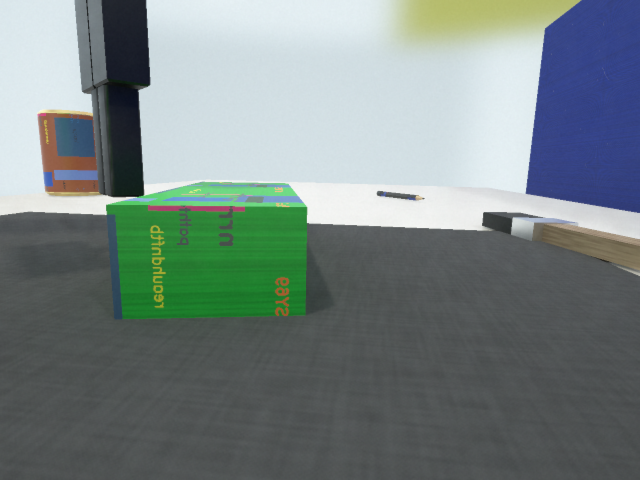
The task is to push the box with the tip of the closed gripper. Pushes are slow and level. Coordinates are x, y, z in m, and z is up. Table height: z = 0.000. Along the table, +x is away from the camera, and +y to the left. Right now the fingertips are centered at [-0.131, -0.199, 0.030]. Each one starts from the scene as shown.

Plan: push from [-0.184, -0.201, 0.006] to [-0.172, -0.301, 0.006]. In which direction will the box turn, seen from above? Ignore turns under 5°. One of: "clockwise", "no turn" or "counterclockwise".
counterclockwise

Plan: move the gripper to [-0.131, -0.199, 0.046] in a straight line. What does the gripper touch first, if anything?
Nothing

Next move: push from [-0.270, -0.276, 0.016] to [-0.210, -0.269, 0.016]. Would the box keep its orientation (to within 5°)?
Yes

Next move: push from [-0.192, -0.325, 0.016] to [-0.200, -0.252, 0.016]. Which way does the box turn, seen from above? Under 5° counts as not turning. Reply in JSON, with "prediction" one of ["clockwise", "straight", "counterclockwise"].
{"prediction": "clockwise"}

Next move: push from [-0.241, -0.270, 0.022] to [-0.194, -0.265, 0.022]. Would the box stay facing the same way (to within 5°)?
Yes

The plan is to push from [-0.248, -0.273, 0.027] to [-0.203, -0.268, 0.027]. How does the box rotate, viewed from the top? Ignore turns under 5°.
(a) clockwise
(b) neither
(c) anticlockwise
b

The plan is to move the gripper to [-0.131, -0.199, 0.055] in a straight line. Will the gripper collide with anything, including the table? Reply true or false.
false

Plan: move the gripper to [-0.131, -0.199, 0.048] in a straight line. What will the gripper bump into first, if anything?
Nothing

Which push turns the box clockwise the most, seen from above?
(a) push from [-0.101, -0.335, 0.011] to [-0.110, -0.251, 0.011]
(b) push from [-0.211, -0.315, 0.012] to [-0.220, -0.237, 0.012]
(b)

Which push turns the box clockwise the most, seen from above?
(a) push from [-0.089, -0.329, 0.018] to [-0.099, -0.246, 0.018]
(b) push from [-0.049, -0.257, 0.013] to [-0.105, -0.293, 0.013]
(b)
